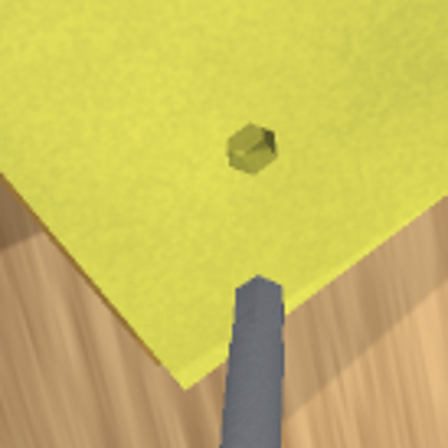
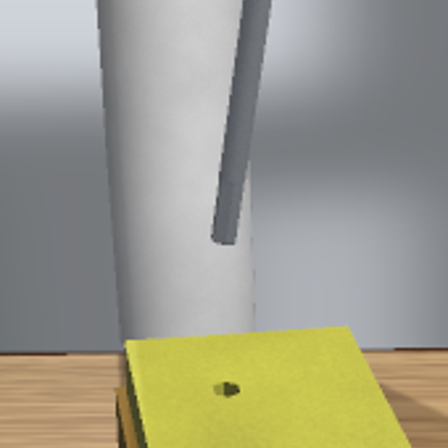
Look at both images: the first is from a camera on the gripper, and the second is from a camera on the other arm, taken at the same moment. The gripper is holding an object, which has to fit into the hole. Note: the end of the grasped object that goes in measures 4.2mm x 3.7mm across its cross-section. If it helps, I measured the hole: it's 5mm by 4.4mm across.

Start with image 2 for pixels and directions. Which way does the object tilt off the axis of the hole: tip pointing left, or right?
Left
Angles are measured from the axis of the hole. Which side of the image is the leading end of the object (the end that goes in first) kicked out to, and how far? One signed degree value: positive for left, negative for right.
7°
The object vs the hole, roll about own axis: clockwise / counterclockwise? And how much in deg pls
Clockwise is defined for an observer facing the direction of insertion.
Clockwise, 1°
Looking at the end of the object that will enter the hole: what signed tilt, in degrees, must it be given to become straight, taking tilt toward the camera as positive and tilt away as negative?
-13°
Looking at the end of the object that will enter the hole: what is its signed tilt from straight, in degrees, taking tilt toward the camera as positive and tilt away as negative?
13°
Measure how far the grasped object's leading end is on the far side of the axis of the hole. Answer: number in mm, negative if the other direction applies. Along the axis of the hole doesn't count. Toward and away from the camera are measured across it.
5.9
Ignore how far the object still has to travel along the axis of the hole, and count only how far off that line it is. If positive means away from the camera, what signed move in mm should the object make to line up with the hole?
-5.9 mm
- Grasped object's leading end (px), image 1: x=260, y=298
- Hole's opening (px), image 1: x=251, y=149
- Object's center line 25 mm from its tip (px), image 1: x=251, y=435
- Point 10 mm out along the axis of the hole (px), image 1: x=278, y=189
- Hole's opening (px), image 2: x=226, y=389
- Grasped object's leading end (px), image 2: x=222, y=242
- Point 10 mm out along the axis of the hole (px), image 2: x=227, y=338
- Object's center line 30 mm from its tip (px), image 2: x=251, y=46
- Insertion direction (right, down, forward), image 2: [-0.07, 0.78, 0.62]
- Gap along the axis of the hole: 24.3 mm
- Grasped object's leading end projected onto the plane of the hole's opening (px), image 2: x=220, y=370
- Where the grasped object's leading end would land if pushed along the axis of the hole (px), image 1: x=196, y=189
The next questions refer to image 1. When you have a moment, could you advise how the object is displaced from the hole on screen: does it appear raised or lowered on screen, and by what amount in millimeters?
Lowered, 3.5 mm
